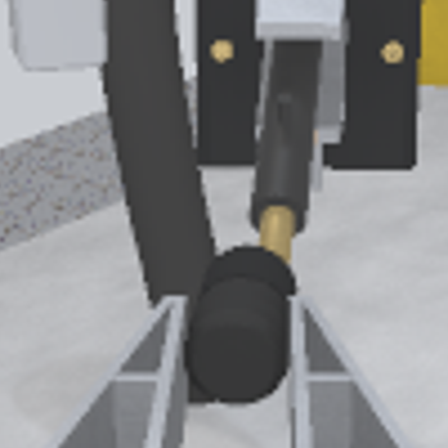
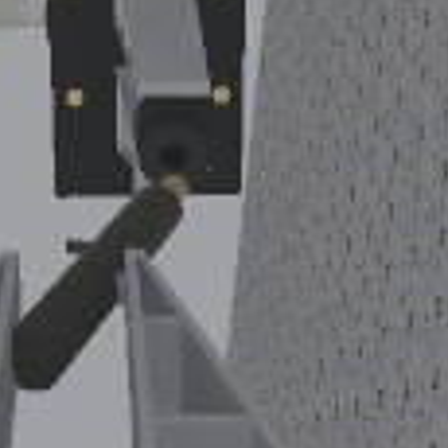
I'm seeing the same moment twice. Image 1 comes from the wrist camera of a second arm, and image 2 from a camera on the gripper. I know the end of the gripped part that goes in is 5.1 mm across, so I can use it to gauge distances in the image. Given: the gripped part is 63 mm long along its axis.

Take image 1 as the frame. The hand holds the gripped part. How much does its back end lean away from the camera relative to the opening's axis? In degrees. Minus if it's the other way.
-21.6
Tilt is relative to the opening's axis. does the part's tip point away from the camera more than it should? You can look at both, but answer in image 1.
yes
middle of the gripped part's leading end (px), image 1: [272, 263]
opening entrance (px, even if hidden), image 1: [250, 288]
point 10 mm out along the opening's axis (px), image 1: [255, 262]
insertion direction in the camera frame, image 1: [-0.07, 0.34, -0.94]
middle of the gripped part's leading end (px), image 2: [175, 187]
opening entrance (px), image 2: [174, 157]
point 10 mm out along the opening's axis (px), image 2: [178, 176]
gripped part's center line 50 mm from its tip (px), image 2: [68, 315]
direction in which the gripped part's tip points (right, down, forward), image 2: [0.38, -0.35, 0.86]
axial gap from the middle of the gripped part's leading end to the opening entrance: 8.7 mm
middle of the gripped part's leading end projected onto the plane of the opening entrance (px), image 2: [172, 170]
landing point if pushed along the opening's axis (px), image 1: [268, 286]
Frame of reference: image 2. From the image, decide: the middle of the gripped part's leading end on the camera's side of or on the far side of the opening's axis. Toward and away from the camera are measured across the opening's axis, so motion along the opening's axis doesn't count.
far side
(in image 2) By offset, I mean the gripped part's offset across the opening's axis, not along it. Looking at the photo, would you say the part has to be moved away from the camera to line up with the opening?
No
